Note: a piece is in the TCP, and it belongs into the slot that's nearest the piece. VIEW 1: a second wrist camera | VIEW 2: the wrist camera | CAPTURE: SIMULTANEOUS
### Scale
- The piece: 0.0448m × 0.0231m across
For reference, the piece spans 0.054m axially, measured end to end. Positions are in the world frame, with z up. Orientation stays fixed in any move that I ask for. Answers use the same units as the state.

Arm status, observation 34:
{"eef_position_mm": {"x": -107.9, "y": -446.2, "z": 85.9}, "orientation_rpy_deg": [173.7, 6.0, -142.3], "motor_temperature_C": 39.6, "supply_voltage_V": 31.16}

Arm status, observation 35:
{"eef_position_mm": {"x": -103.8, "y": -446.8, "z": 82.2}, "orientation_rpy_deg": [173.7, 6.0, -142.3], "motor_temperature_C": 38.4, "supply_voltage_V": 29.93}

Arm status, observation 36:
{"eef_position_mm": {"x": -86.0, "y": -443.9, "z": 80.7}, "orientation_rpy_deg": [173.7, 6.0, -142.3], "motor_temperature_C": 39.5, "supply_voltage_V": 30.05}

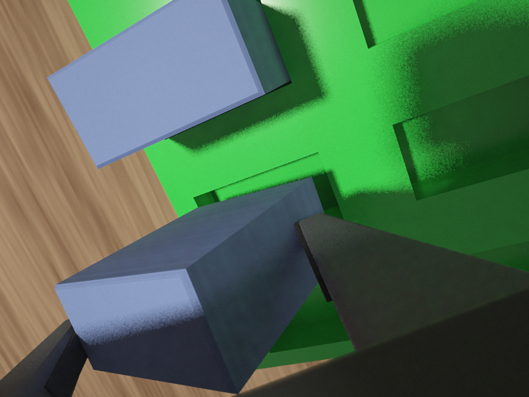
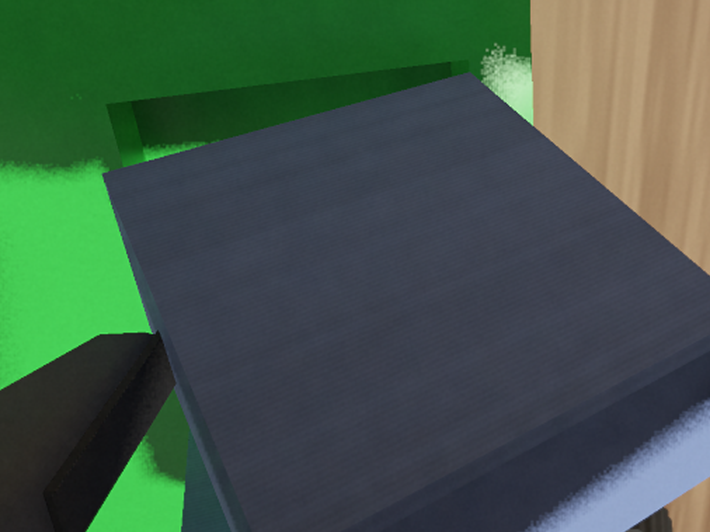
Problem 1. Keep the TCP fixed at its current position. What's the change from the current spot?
{"x": 0.0, "y": 0.0, "z": 0.0}
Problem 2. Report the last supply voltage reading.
30.05 V
